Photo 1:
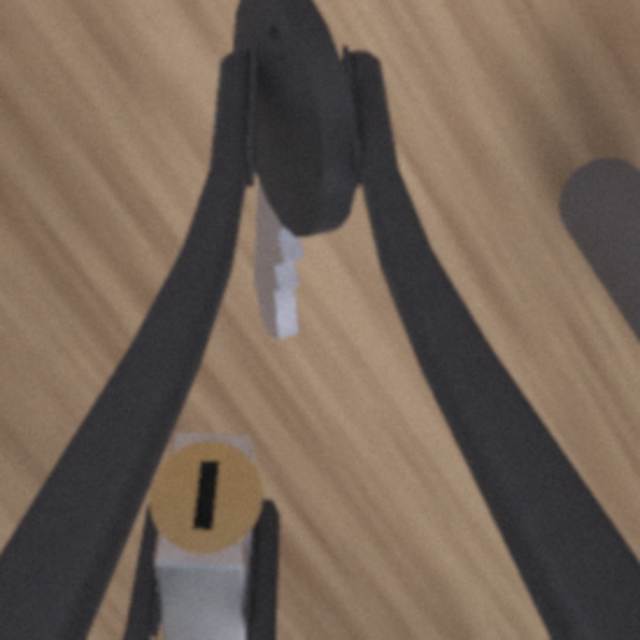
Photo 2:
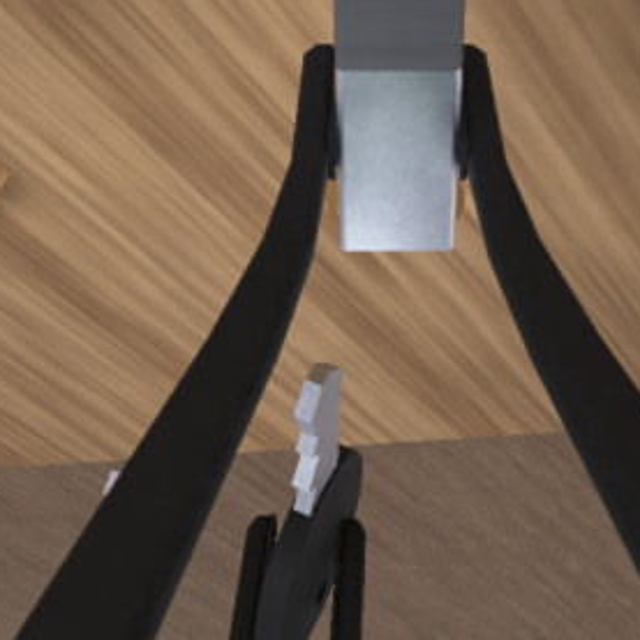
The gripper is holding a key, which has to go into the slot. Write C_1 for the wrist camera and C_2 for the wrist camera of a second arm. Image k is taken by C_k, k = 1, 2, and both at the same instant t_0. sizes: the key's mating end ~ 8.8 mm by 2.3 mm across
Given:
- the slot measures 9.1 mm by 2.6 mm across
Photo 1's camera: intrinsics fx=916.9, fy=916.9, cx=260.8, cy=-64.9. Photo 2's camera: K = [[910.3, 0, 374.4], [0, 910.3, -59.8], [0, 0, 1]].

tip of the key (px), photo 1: (274, 324)
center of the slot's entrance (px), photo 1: (206, 494)
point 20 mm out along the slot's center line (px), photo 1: (200, 394)
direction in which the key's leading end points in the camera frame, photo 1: [-0.04, 0.88, 0.47]
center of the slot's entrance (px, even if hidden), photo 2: (394, 193)
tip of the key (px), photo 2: (318, 374)
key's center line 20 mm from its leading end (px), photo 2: (315, 485)
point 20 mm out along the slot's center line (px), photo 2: (393, 332)
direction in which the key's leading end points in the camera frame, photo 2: [0.05, -0.92, -0.40]
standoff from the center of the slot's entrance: 30 mm
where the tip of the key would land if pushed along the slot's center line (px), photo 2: (311, 177)
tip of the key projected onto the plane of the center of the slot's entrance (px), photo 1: (275, 478)
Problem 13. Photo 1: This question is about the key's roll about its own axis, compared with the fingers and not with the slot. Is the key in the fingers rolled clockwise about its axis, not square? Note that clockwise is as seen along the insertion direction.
no
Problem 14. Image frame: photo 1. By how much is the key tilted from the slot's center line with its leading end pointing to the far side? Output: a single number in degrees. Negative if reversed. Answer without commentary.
1
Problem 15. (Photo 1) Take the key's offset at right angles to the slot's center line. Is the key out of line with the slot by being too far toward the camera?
No
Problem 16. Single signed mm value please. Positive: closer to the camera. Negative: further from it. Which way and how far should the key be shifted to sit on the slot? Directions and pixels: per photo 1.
2
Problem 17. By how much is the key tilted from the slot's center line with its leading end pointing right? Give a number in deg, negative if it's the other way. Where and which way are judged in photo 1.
-3
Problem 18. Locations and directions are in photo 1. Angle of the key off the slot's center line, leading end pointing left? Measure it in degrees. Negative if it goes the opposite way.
3
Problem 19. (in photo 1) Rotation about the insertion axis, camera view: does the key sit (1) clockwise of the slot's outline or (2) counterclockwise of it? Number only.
2
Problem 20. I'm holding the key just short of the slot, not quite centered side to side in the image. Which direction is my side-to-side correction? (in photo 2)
Rightward.
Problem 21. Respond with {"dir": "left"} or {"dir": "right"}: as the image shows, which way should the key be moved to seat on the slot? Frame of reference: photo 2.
{"dir": "right"}
